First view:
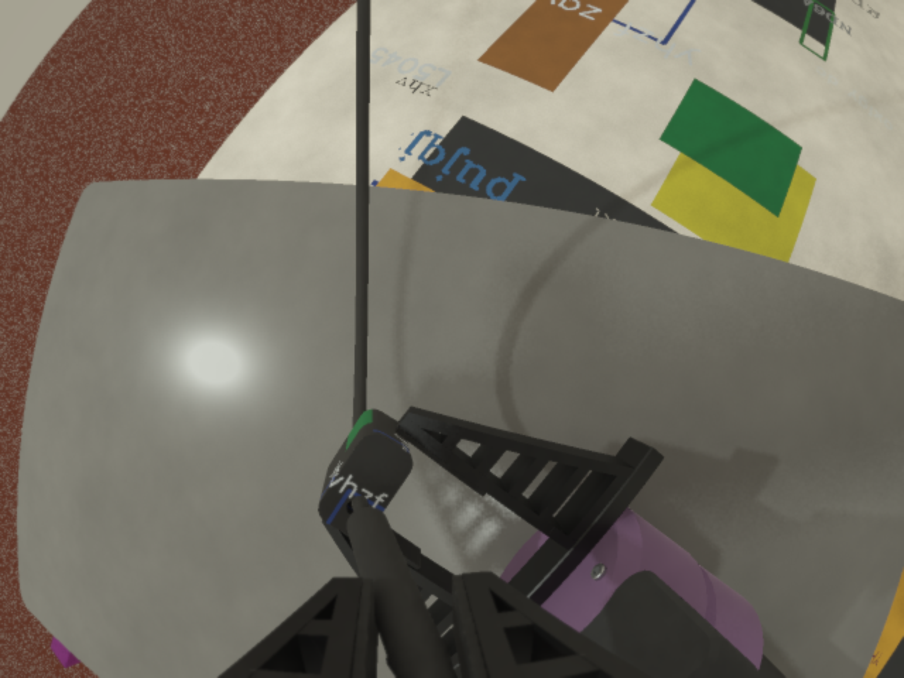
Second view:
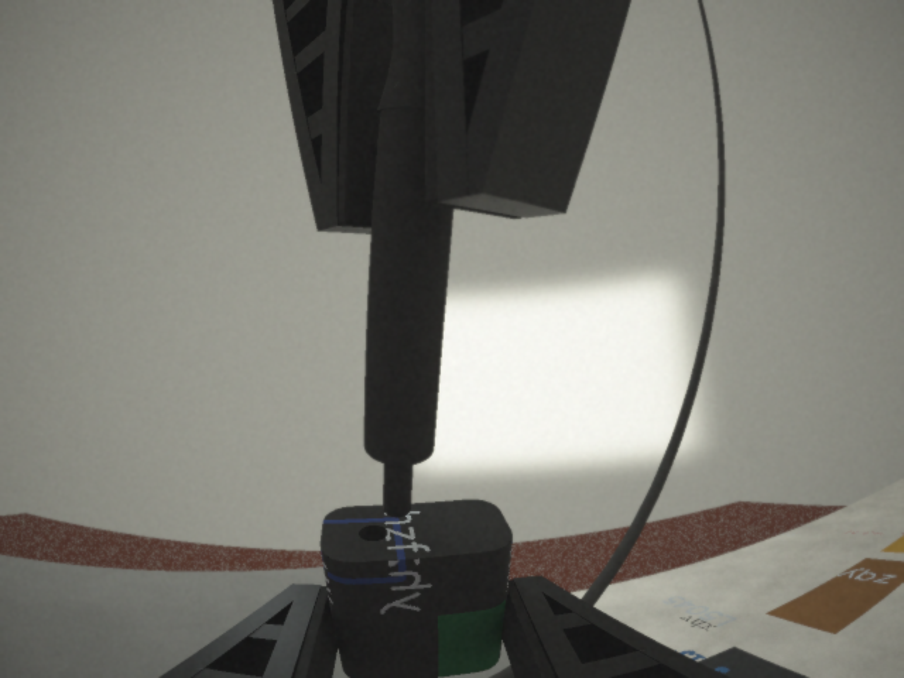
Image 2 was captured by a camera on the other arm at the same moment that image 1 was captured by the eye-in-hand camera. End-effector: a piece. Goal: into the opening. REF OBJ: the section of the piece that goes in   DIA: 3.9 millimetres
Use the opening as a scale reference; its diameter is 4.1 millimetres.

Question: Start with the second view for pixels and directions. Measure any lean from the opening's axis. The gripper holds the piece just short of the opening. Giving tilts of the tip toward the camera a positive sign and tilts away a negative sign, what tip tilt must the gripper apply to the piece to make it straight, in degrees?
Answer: +10°

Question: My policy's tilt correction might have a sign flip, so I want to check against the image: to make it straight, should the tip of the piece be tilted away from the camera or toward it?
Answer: The tip should be tilted toward the camera.

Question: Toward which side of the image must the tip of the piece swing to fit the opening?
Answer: Right

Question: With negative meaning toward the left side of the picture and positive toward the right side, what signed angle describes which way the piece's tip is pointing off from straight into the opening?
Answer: -3°

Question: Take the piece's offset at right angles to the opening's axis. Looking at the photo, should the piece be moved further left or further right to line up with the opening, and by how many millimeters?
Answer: Further left, 3.5 mm
